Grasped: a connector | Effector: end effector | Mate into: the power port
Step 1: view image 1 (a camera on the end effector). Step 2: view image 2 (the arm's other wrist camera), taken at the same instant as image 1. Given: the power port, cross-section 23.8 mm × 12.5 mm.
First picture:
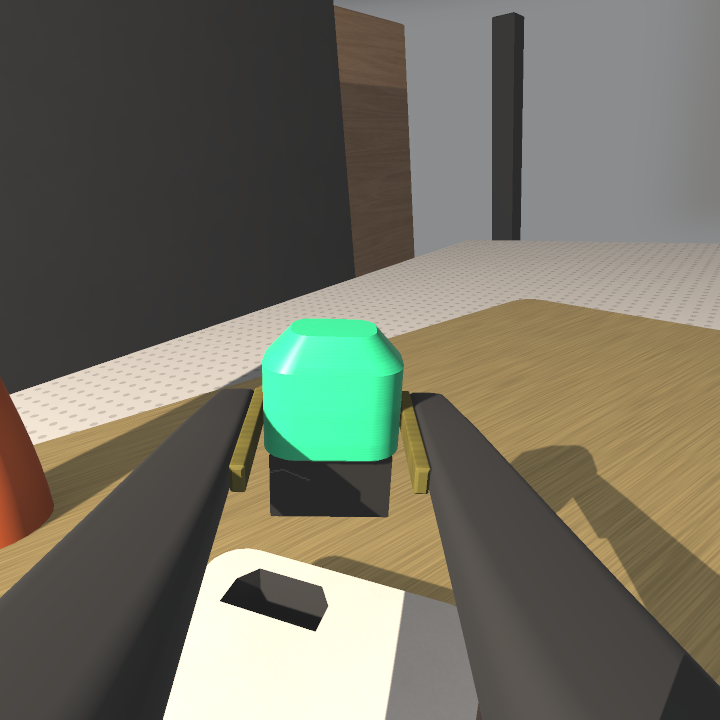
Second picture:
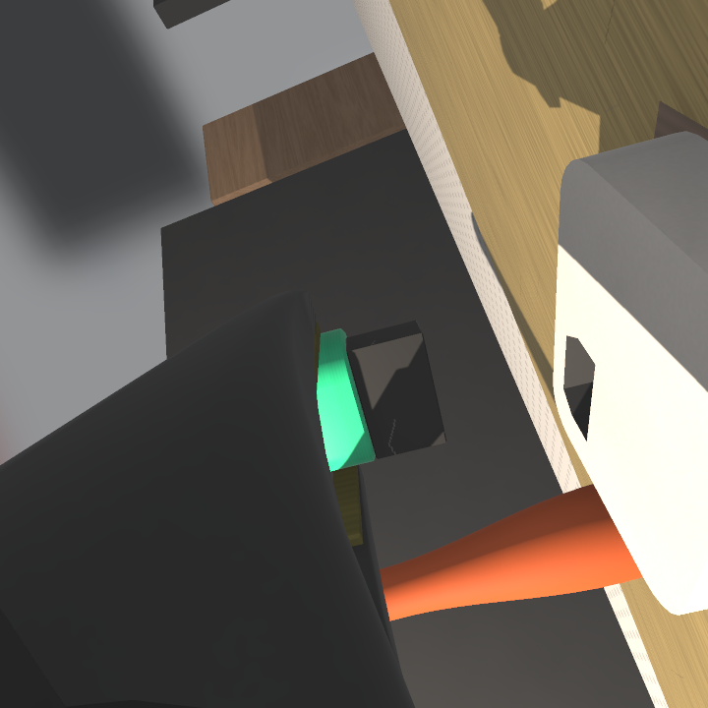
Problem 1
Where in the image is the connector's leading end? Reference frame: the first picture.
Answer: [330, 499]
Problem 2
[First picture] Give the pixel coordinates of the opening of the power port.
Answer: [278, 595]
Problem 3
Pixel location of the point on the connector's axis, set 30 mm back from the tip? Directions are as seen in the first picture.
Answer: [333, 366]
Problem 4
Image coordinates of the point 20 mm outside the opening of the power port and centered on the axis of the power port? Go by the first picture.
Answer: [277, 525]
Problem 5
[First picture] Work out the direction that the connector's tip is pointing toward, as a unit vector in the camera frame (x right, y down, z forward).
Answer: [-0.04, 0.93, 0.36]
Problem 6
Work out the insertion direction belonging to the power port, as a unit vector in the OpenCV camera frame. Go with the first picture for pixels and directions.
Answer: [-0.04, 0.93, 0.36]
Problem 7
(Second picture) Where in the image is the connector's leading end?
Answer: [430, 376]
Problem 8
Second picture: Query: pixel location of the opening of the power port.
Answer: [577, 383]
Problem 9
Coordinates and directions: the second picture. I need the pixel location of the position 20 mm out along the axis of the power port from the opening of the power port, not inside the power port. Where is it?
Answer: [482, 406]
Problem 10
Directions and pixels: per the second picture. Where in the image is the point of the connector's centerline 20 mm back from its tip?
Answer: [331, 400]
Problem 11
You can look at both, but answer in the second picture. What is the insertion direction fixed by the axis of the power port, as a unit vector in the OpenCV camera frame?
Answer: [0.97, -0.24, -0.05]
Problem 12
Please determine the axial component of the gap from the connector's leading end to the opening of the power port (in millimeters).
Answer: 29.4 mm
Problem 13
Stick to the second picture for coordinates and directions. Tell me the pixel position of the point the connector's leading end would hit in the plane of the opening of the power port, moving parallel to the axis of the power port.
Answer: [578, 339]
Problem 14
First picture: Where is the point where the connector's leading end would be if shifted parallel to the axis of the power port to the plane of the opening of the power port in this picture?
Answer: [327, 607]
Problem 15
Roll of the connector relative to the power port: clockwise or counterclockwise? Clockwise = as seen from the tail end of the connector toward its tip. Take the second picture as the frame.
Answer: counterclockwise
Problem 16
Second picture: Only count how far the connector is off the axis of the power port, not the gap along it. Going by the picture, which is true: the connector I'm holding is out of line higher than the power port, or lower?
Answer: higher
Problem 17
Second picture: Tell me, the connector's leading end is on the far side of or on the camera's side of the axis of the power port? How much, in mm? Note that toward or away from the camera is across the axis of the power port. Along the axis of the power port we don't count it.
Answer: camera's side, 8.2 mm
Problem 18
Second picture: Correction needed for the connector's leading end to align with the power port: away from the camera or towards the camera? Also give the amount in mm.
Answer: away, 8.2 mm
